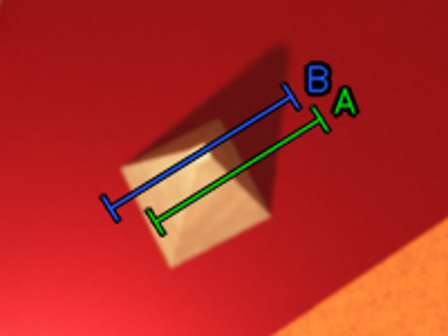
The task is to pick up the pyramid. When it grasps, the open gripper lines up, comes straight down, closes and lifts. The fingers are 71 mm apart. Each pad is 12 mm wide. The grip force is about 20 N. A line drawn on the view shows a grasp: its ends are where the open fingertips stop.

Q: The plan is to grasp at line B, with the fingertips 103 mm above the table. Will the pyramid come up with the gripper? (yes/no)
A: yes
